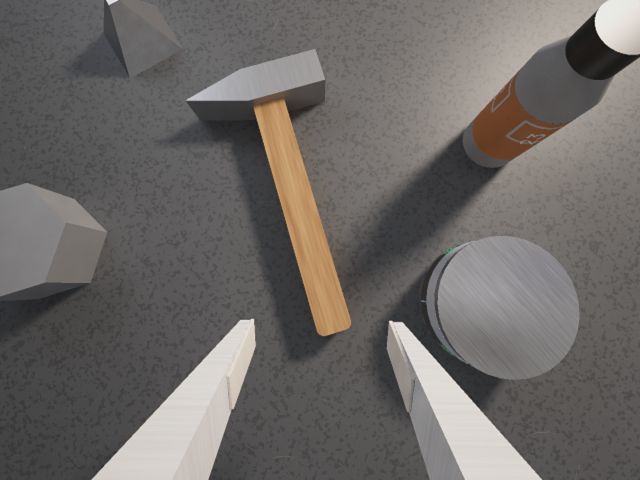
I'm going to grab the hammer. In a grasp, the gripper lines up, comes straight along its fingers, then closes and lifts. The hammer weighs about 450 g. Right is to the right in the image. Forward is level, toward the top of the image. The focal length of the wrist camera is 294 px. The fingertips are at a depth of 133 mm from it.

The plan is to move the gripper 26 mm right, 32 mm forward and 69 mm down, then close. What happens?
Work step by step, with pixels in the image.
Open fingertips: (315, 269) and (401, 270)
Their height above the table: 11 mm
Way in: a finger hits the hammer at (313, 285).
Answer: A finger hits the hammer on the way in.
